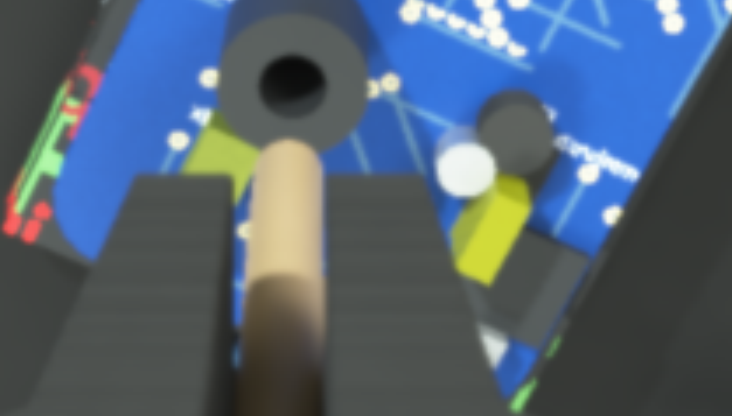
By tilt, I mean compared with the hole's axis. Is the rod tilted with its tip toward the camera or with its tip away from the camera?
It's tilted 4° with its tip away from the camera.
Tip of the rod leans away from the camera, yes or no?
Yes
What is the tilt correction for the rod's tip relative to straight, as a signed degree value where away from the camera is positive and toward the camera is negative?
-4°
